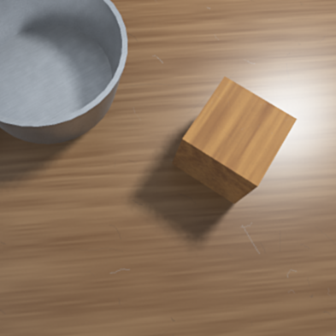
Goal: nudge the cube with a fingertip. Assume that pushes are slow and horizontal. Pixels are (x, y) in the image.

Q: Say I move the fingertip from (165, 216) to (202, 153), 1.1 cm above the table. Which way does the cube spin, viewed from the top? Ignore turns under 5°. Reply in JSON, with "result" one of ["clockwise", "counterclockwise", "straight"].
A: {"result": "clockwise"}
